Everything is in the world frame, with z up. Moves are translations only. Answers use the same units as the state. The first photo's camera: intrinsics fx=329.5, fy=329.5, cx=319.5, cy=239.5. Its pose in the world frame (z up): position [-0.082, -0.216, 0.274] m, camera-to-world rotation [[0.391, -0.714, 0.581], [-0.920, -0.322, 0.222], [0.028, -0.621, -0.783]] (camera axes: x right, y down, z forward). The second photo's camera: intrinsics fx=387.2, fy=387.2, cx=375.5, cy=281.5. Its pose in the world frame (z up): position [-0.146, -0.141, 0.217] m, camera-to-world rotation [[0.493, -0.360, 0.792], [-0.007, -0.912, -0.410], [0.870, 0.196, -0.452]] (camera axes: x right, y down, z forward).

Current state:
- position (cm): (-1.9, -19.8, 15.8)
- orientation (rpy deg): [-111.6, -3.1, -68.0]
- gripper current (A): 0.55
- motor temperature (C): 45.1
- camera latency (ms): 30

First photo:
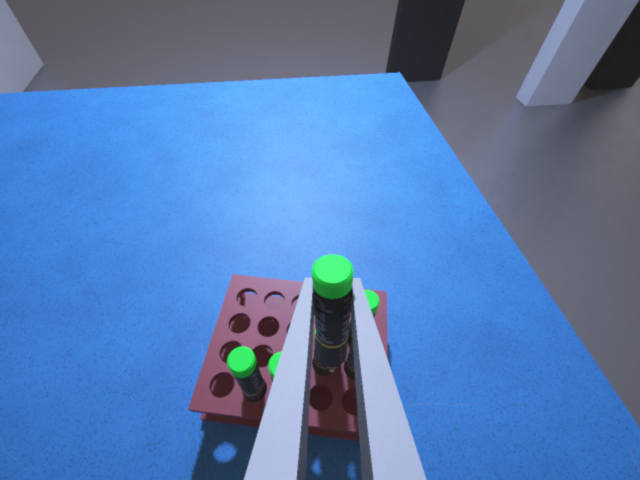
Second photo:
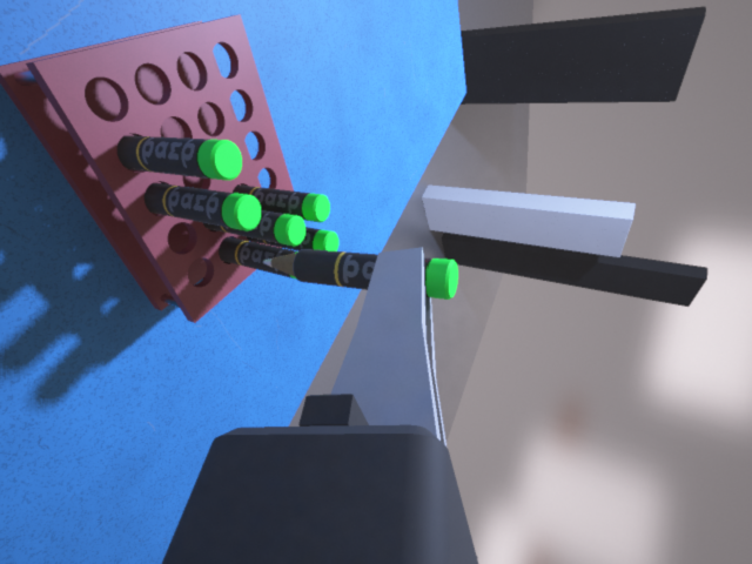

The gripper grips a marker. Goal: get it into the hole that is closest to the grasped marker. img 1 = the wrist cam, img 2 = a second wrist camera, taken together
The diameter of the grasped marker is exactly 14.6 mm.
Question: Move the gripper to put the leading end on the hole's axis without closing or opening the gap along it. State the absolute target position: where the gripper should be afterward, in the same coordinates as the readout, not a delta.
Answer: (-2.2, -19.4, 15.8)
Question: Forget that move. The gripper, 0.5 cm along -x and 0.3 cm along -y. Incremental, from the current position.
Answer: (-0.5, -0.3, 0.0)
